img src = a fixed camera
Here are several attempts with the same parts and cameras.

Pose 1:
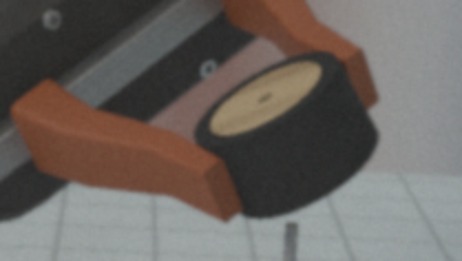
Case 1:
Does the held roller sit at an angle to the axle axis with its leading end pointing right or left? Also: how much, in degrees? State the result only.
right, 31°
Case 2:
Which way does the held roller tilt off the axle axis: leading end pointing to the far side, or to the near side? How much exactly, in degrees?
far side, 14°
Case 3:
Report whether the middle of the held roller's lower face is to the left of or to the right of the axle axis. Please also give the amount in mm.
right, 3 mm
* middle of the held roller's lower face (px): (308, 172)
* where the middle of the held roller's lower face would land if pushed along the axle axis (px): (304, 221)

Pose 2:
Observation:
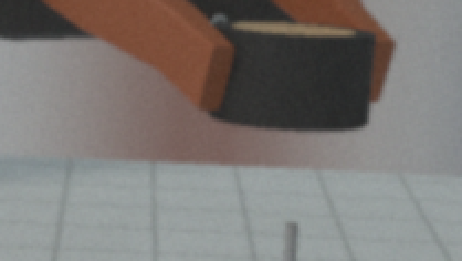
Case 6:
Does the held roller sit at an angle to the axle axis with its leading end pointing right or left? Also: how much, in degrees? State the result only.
0°
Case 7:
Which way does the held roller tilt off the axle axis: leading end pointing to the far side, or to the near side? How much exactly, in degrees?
near side, 3°
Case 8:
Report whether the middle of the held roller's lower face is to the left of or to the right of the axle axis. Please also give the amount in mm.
left, 3 mm
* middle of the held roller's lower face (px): (287, 120)
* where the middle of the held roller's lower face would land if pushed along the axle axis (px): (280, 217)

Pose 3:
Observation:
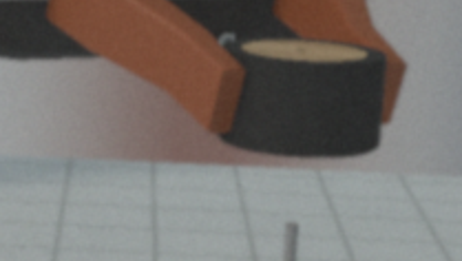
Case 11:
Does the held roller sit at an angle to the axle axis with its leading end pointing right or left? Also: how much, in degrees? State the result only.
0°
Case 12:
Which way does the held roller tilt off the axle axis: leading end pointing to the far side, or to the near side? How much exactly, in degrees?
0°
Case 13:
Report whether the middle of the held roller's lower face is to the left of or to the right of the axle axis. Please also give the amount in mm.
0 mm
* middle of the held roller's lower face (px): (297, 141)
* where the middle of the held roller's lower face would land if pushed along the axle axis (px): (292, 223)

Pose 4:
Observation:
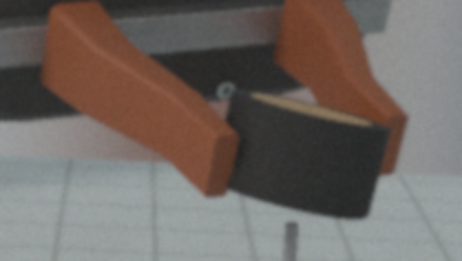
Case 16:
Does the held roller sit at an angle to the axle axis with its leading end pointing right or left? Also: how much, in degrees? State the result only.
left, 10°
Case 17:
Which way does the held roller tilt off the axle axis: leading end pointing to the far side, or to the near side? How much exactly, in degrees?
near side, 6°
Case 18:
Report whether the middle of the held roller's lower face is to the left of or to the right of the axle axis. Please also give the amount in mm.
left, 1 mm
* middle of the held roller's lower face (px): (288, 198)
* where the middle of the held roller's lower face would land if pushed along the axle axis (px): (286, 225)

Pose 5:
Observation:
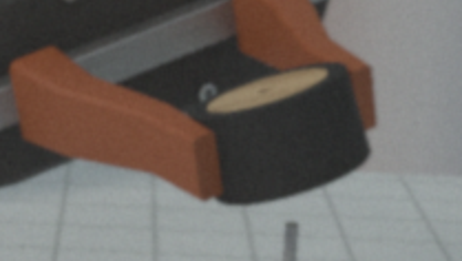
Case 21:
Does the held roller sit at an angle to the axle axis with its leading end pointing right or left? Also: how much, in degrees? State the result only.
right, 20°
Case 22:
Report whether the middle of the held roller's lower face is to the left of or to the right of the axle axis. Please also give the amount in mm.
left, 1 mm
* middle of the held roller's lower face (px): (293, 176)
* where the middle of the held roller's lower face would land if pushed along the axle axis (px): (289, 225)

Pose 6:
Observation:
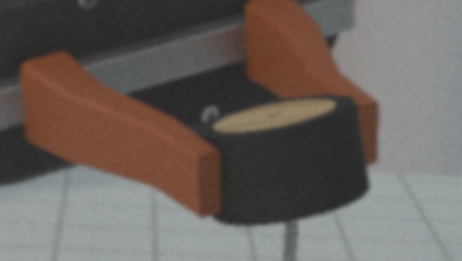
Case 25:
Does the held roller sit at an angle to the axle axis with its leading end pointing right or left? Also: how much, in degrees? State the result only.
right, 14°
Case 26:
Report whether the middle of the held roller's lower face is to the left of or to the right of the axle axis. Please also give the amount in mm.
left, 1 mm
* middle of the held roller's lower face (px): (290, 203)
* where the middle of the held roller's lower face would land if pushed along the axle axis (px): (289, 222)

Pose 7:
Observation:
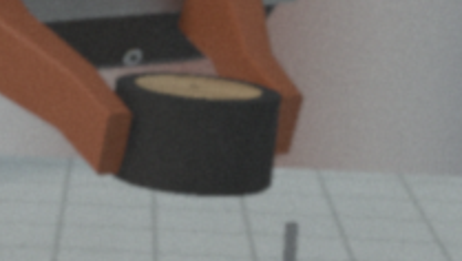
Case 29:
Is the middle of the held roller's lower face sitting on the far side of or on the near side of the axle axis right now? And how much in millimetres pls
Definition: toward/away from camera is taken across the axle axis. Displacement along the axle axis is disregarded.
near side, 10 mm
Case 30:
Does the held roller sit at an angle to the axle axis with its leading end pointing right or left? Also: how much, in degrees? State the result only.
left, 2°
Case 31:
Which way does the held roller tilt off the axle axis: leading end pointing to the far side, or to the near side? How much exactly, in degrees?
near side, 1°
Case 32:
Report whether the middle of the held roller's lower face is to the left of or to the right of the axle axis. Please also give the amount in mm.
left, 24 mm
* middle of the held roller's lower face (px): (189, 179)
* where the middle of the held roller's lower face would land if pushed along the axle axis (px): (186, 227)

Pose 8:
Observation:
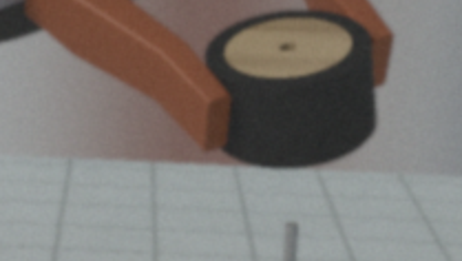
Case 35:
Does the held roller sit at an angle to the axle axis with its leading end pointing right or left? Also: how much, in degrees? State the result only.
right, 8°
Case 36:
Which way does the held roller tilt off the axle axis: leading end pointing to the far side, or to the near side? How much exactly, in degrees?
far side, 19°
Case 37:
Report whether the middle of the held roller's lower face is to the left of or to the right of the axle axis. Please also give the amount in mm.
left, 1 mm
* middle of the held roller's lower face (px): (295, 129)
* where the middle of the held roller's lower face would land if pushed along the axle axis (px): (288, 222)
